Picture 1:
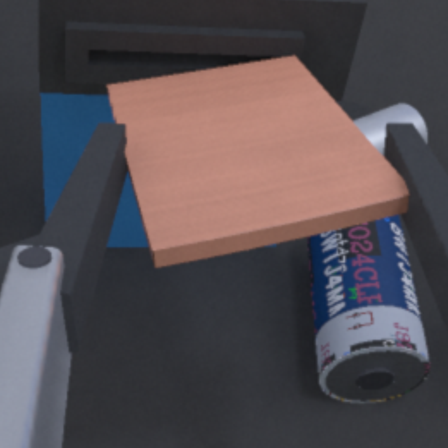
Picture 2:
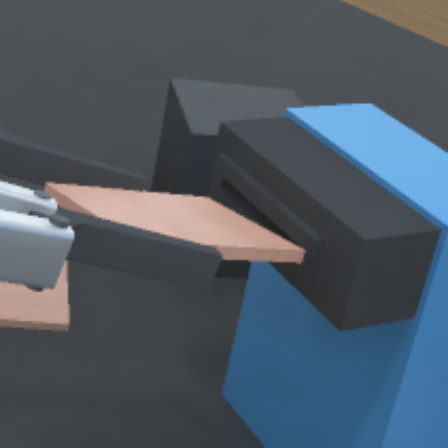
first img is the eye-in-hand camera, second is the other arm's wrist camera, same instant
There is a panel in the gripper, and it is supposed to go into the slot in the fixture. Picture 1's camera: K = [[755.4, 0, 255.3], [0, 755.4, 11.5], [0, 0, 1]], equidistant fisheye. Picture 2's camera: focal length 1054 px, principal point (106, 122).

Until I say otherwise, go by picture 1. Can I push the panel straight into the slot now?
No. Tilt the panel's rear end 9° left and 12° farther from the camera, pivoting on its leading end. Turn it 8° clockwise, as seen from its rear end. Move the panel 4 mm left and 2 mm closer to the camera. Then push it straight in.
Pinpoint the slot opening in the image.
(184, 60)
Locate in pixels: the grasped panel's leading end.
(203, 77)
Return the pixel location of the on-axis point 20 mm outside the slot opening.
(191, 115)
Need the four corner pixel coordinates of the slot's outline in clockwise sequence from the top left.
(88, 49), (279, 56), (276, 71), (87, 65)
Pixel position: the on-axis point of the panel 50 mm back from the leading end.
(267, 192)
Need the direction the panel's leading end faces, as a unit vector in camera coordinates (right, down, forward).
[-0.28, -0.32, 0.90]
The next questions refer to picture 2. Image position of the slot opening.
(258, 216)
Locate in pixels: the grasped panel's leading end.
(252, 228)
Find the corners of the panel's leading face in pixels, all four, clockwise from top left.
(207, 197), (305, 250), (301, 262), (204, 208)
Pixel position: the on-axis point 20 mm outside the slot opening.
(203, 223)
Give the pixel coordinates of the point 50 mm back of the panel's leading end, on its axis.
(122, 219)
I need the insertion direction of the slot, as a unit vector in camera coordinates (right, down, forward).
[0.90, -0.06, 0.44]
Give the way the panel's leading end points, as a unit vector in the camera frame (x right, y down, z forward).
[0.79, 0.11, 0.60]
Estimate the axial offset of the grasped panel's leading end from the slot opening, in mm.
5 mm
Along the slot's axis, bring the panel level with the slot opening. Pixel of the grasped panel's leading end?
(265, 226)
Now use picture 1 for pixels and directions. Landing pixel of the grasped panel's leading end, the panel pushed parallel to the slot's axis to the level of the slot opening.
(201, 65)
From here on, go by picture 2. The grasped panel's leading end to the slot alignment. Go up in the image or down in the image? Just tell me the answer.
Up
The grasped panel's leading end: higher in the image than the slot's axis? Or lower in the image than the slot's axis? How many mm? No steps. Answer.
Lower, 3 mm
